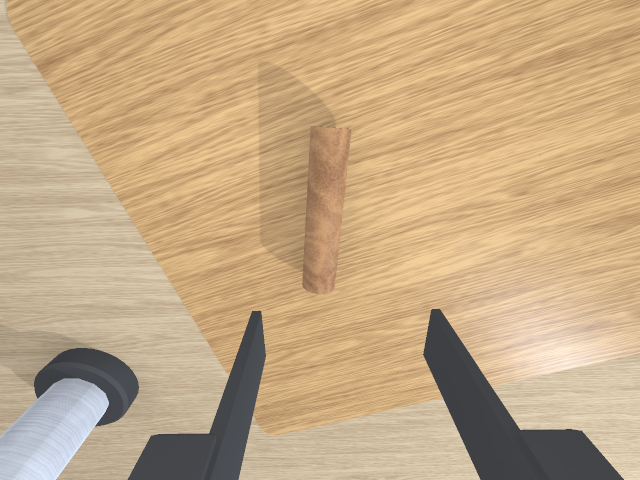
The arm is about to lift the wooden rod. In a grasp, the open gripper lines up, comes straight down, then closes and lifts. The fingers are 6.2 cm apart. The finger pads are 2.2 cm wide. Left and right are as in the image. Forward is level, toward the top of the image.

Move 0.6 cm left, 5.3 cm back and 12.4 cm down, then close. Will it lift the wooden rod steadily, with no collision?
Yes.

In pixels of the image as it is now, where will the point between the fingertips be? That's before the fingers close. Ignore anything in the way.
(323, 282)

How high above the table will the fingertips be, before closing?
0.9 cm

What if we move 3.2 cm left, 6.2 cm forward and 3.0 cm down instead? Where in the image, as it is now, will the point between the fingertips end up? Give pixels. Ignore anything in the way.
(264, 155)

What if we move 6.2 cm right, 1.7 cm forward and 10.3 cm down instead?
(420, 211)

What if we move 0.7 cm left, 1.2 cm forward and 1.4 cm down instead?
(327, 286)

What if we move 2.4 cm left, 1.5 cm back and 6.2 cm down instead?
(295, 281)

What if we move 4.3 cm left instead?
(233, 333)

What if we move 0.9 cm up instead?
(347, 350)

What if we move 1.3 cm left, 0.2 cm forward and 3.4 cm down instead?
(313, 282)

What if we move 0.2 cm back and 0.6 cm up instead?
(346, 348)
